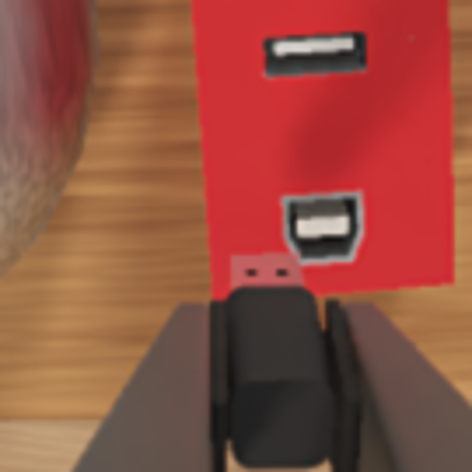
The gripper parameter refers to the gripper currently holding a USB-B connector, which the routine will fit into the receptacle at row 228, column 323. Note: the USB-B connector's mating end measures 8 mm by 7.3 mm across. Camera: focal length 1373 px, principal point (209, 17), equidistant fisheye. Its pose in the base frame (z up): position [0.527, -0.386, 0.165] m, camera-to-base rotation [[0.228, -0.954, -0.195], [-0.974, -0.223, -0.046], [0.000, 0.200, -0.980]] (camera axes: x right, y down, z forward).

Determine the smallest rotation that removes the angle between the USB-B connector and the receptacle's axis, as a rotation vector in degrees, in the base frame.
[-1, 2, 0]
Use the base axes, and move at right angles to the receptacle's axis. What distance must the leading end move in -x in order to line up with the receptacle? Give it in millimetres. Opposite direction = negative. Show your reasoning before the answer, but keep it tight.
Move right ≈ 8.2 mm, along [0.39, -0.92, 0.00]
Move away from the camera ≈ -1.7 mm, along [-0.92, -0.39, 0.00]
x: 8.2 × 0.39 + -1.7 × -0.92 = 4.8 mm
So: -4.8
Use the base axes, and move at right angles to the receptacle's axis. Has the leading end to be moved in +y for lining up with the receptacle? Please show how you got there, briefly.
Move right ≈ 8.2 mm, along [0.39, -0.92, 0.00]
Move away from the camera ≈ -1.7 mm, along [-0.92, -0.39, 0.00]
y: 8.2 × -0.92 + -1.7 × -0.39 = -6.9 mm
So: No
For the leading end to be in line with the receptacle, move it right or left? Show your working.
Leading end at (263, 281), receptacle at (323, 228)
Gap along the axis ≈ 9.8 mm
Pushed straight in, it lands at (260, 251)
Its miss has a component of 65.6 px left
Scale that way ≈ 7.96 px/mm
Offset = 65.6 / 7.96 = 8.2 mm
So: Right
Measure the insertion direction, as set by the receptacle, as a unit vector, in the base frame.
[0.00, 0.00, -1.00]
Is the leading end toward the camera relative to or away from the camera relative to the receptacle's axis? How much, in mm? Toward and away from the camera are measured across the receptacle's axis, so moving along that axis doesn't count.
1.7 mm away
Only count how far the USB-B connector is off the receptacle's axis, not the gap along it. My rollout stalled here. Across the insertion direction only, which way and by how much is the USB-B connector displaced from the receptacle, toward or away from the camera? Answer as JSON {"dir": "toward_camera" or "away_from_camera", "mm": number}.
{"dir": "away_from_camera", "mm": 1.7}
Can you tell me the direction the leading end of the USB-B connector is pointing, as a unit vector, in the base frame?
[0.03, 0.02, -1.00]
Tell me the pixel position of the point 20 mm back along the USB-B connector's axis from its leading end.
(273, 359)
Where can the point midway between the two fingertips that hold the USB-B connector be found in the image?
(274, 357)
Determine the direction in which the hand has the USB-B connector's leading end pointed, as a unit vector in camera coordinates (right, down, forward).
[-0.02, -0.23, 0.97]
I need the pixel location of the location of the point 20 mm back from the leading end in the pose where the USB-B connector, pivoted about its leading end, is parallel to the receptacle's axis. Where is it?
(270, 353)
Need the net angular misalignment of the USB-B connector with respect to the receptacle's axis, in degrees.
2
